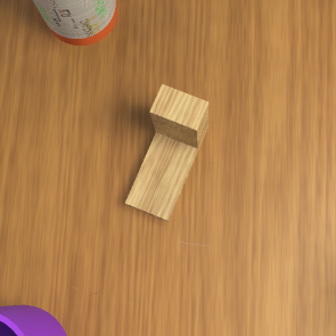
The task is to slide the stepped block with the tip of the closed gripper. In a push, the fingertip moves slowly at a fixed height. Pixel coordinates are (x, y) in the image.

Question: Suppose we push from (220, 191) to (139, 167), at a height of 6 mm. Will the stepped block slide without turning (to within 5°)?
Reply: No
